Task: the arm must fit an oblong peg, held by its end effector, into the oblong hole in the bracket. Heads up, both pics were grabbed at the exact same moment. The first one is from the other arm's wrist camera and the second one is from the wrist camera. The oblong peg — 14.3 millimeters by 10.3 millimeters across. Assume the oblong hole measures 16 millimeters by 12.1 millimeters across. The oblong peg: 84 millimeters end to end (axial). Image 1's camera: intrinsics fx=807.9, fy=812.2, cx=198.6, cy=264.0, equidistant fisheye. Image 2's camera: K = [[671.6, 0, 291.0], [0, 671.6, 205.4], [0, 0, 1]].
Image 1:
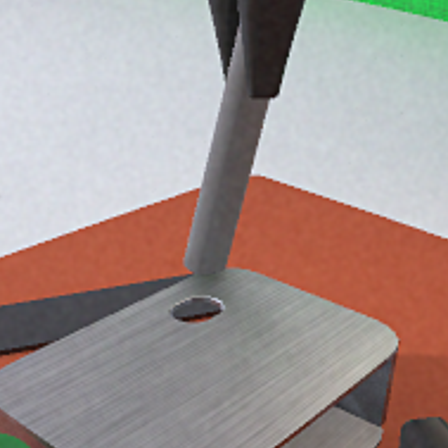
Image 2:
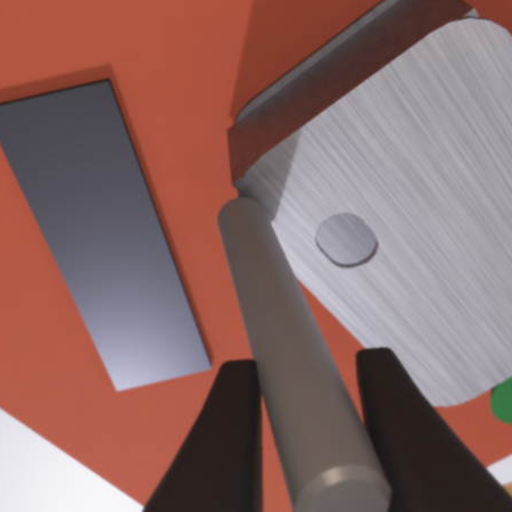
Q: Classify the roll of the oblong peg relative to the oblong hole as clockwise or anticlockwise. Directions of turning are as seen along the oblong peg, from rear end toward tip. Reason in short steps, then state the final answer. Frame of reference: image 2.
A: Across its tip, its midline runs from (228, 234) to (261, 215)
Matched to the oblong hole, that would run from (230, 237) to (259, 213)
So it's rolled about 10° clockwise
Answer: Clockwise
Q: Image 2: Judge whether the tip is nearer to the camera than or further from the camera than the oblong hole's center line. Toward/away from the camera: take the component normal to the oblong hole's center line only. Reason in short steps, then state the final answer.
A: Image 2: tip at (244, 225), oblong hole at (347, 241)
Image 1: tip at (204, 267), oblong hole at (197, 309)
Let g be the gap along the axis, d the offset away from image 2's camera, and s the offset to the right in image 2
s ≈ -21.6 mm
In image 2 it looks -10.6 mm out along the axis: 0.59 g + 0.8 d + 0.1 s = -10.6
In image 1 it looks 12.8 mm out along the axis: 0.88 g - 0.19 d - 0.44 s = 12.8
Solving: g = 1.3 mm, d = -11.5 mm
Answer: Nearer
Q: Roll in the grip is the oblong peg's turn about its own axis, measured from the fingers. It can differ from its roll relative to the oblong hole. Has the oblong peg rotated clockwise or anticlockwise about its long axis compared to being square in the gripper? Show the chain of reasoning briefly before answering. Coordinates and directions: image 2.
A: Across its tip, its midline runs from (228, 234) to (261, 215)
Square in the fingers, that would run from (225, 228) to (263, 222)
So it's rolled about 23° anticlockwise
Answer: Anticlockwise
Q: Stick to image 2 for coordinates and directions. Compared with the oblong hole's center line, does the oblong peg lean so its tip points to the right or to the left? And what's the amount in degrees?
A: Left, 7°
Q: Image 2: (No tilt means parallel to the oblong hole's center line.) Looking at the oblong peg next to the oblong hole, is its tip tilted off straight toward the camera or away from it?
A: Its tip is tilted off away from the camera.
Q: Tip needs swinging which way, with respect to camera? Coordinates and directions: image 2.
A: Toward the camera.
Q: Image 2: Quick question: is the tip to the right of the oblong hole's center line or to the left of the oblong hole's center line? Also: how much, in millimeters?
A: Left, 21.6 mm
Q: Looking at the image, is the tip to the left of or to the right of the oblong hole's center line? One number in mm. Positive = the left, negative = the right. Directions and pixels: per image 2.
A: 21.6
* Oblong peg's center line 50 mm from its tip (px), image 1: (242, 113)
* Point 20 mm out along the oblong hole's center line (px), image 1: (198, 243)
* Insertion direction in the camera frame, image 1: [-0.02, 0.90, 0.43]
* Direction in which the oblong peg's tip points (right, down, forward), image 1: [-0.21, 0.86, 0.46]
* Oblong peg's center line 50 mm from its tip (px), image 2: (289, 348)
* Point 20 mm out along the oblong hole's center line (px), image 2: (366, 296)
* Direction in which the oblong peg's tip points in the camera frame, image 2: [-0.20, -0.34, 0.92]
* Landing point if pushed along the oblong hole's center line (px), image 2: (244, 222)
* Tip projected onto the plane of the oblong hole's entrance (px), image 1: (204, 270)
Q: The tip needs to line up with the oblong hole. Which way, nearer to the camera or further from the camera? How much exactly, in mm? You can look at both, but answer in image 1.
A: Nearer, 24.4 mm
